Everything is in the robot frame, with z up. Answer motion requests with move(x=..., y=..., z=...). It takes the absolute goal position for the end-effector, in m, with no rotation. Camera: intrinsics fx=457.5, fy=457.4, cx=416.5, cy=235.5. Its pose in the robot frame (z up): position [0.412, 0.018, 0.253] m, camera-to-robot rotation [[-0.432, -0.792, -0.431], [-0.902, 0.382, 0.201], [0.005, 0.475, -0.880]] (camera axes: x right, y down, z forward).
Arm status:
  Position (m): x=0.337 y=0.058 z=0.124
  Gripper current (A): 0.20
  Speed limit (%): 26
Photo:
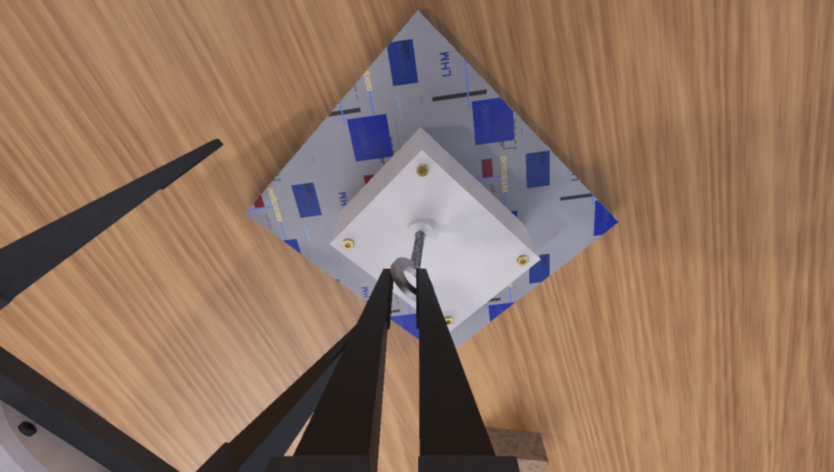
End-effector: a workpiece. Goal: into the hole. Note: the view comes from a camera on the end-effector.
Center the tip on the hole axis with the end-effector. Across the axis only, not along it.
move(x=0.336, y=0.059, z=0.124)
